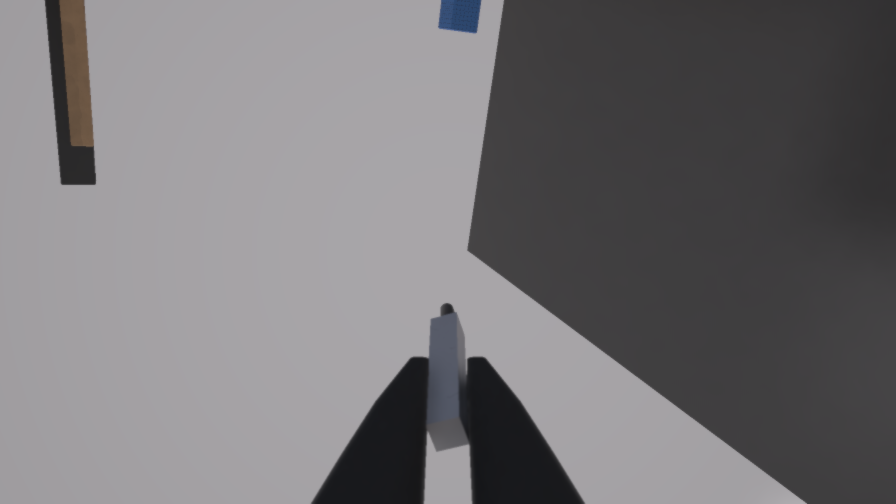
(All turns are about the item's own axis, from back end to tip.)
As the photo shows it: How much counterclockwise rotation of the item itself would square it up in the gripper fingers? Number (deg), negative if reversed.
-17
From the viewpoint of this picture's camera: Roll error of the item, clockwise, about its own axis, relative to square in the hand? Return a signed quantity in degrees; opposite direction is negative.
-17
